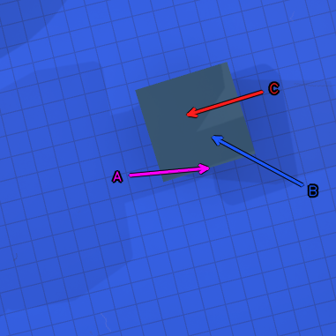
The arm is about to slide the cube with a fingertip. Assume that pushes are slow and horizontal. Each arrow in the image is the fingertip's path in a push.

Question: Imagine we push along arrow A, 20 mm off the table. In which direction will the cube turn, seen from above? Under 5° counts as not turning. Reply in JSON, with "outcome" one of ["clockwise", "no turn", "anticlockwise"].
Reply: {"outcome": "anticlockwise"}
